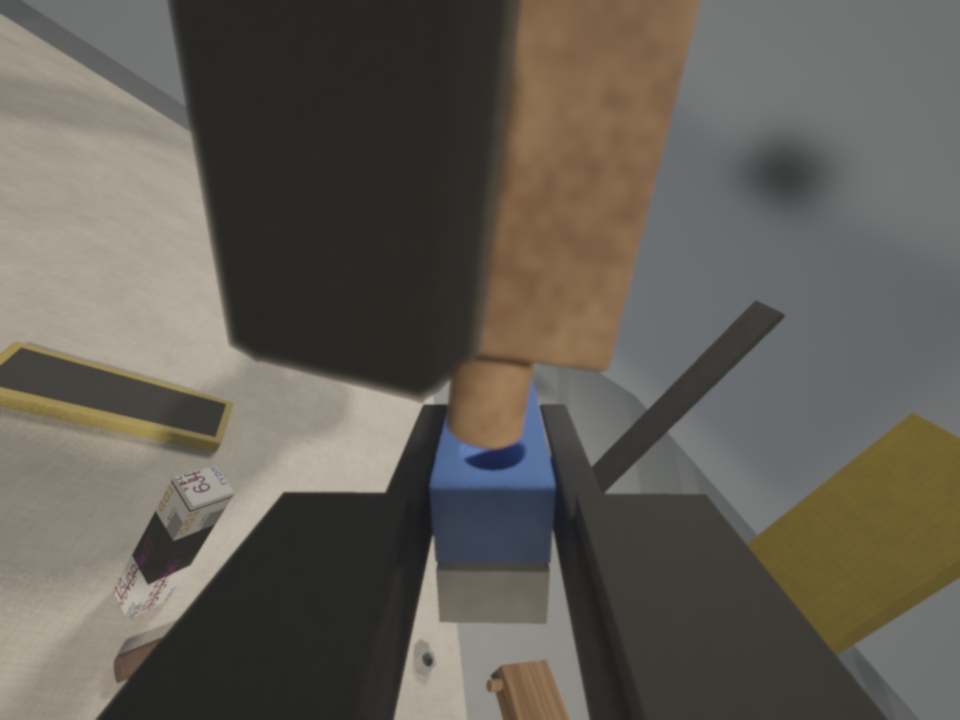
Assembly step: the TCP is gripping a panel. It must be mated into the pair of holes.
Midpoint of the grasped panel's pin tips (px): (492, 356)
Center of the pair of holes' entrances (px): (493, 385)
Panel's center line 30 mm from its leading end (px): (526, 116)
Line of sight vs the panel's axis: 70°
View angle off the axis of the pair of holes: 65°
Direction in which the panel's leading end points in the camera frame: [-0.13, 0.93, 0.35]
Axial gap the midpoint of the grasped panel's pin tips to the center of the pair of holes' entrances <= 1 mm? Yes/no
No
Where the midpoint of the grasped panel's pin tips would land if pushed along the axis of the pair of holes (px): (493, 420)
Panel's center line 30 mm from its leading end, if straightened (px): (492, 114)
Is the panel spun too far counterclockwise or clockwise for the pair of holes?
Clockwise
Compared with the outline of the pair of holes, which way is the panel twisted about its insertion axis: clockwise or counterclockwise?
It's twisted clockwise.
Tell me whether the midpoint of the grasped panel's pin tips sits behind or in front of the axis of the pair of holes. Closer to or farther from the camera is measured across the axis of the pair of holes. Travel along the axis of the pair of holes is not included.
In front
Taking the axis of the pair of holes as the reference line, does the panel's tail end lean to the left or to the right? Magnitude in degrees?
Right, 8°
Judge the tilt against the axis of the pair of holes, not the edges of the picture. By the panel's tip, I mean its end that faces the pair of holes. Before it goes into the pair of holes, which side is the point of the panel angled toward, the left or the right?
It's angled toward the left.
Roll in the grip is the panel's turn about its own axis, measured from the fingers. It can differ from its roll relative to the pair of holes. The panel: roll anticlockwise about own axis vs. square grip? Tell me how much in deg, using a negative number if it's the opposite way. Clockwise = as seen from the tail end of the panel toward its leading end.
12
